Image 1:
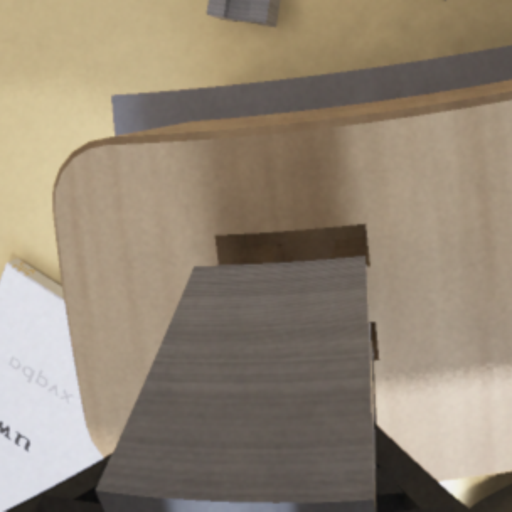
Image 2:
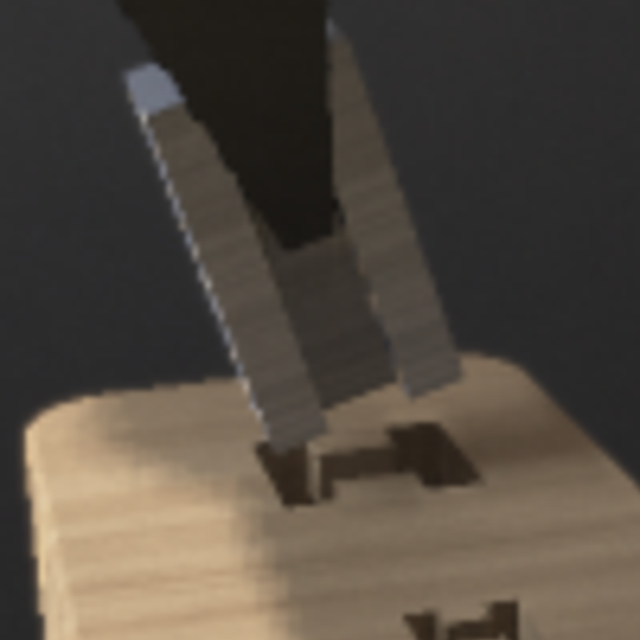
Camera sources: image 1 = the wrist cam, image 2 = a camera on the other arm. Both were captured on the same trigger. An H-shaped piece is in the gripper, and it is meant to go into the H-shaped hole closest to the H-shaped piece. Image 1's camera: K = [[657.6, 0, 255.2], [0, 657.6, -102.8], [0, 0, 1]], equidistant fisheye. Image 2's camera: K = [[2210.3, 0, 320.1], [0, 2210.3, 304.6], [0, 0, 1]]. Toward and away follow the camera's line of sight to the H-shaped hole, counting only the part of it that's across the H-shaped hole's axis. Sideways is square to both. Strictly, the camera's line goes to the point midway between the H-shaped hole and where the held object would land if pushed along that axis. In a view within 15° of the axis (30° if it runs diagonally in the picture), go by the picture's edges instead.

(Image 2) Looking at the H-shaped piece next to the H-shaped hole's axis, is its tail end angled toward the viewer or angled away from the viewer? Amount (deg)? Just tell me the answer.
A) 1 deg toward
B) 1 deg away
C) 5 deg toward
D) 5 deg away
C
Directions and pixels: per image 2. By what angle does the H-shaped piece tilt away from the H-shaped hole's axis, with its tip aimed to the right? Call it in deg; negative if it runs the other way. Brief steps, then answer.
Tip at (351, 383)
10 mm back along its center line: (316, 288)
If it were straight, that would be at (344, 280)
The difference has a component of 28.7 px to the left
At about 10.87 px/mm, that's 28.7 / 10.87 = 2.6 mm
Its tail end leans asin(2.6 / 10) = 15° that way, so its tip points to the right
Answer: 15
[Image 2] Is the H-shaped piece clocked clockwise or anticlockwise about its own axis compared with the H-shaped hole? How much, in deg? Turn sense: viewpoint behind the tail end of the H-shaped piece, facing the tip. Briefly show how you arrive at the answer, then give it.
Across its tip, its midline runs from (259, 419) to (442, 347)
Matched to the H-shaped hole, that would run from (259, 420) to (442, 346)
So it's rolled about 1° clockwise
Answer: 1 deg clockwise
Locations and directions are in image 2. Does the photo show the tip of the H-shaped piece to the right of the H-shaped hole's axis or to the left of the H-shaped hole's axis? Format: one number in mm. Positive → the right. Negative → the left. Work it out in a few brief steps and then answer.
Tip at (351, 383), H-shaped hole at (364, 462)
Gap along the axis ≈ 7.9 mm
Pushed straight in, it lands at (356, 463)
Its miss has a component of 8.5 px to the left
Scale that way ≈ 10.6 px/mm
Offset = 8.5 / 10.6 = 0.8 mm
Answer: -0.8
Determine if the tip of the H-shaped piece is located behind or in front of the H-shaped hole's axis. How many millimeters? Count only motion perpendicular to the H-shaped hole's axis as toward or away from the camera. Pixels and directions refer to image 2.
0.1 mm in front
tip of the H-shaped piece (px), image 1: (287, 328)
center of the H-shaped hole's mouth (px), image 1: (296, 300)
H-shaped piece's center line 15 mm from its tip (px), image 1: (274, 418)
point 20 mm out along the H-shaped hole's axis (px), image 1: (268, 364)
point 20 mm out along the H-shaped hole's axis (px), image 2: (351, 257)
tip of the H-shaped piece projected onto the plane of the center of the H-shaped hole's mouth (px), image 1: (297, 306)
